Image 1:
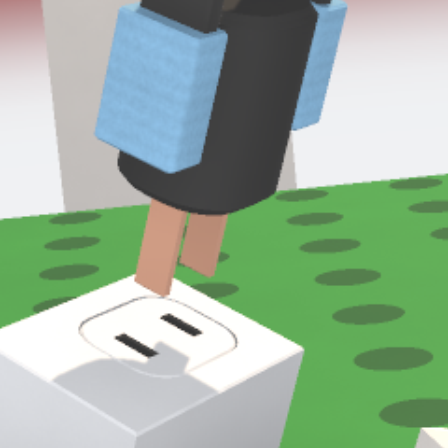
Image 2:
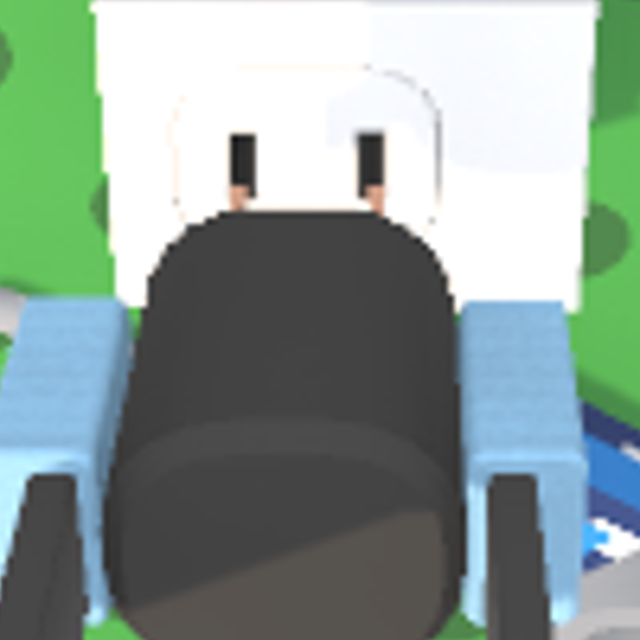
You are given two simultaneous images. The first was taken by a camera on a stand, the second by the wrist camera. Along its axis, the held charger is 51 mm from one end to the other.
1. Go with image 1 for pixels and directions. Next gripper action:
Shift the held charger 1.0 mm away from the viewer. Then guide it straight in.
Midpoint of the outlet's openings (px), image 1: [159, 335]
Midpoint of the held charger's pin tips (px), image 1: [174, 279]
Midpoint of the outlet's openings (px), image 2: [306, 166]
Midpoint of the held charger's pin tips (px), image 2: [308, 214]
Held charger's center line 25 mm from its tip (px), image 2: [297, 363]
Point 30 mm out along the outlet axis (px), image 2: [293, 332]
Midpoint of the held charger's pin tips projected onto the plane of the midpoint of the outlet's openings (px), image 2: [312, 158]
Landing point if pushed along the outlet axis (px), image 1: [161, 338]
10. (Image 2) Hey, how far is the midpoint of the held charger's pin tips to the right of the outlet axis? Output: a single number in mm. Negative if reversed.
0.5
